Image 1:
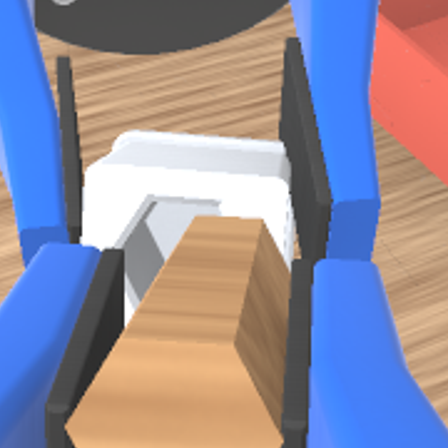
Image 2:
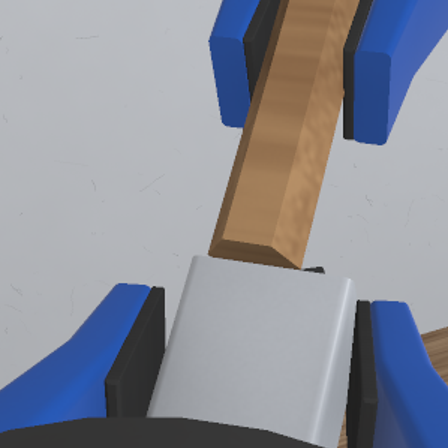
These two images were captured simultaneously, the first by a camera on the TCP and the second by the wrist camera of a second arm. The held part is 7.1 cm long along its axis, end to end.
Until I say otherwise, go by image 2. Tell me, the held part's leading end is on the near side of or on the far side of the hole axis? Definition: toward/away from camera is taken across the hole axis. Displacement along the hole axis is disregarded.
Far side

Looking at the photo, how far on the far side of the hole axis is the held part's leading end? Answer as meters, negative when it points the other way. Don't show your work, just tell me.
0.0019

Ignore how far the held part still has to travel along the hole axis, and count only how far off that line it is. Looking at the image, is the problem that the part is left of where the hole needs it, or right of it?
It's left of it.

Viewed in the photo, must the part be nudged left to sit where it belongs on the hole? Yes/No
No

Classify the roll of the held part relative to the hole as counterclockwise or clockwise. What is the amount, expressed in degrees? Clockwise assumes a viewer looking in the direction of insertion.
Counterclockwise, 1°
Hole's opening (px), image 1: (180, 261)
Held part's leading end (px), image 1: (226, 274)
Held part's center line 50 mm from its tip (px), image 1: (195, 367)
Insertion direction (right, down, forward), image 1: [0.09, -0.23, 0.97]
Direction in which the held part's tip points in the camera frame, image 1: [0.09, -0.23, 0.97]
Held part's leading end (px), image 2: (253, 261)
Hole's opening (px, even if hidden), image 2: (281, 296)
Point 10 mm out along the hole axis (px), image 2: (294, 245)
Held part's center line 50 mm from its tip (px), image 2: (314, 34)
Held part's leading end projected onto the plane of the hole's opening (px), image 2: (245, 291)
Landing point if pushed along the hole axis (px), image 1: (228, 266)
